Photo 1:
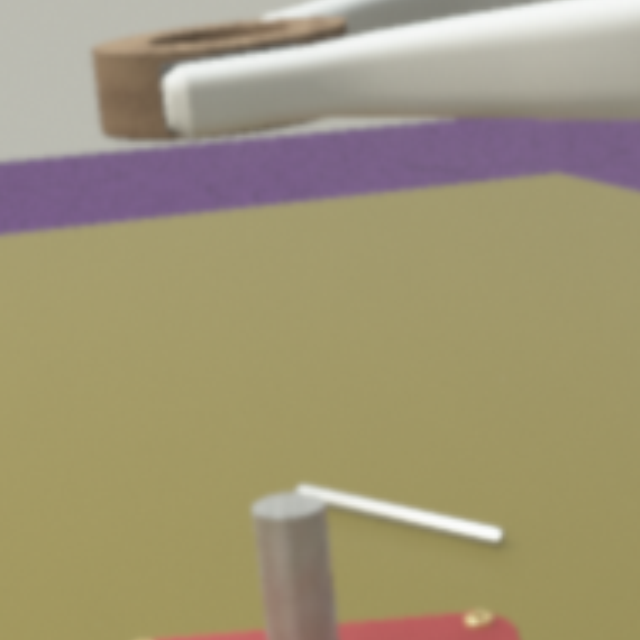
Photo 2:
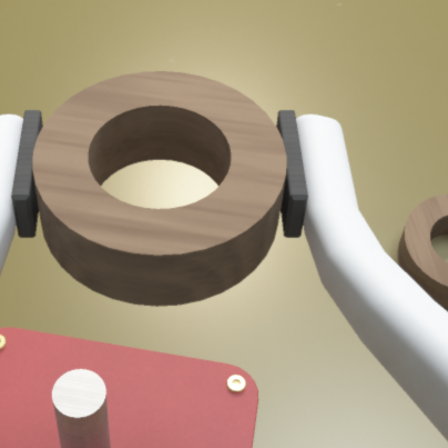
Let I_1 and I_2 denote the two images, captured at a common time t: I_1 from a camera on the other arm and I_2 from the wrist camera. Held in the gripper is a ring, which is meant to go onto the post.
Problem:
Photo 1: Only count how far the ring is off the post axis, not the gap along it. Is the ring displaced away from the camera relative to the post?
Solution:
Yes
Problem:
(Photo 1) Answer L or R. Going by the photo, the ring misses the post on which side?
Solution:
L
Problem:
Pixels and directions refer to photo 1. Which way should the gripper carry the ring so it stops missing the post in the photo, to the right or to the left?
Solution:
It should carry it to the right.
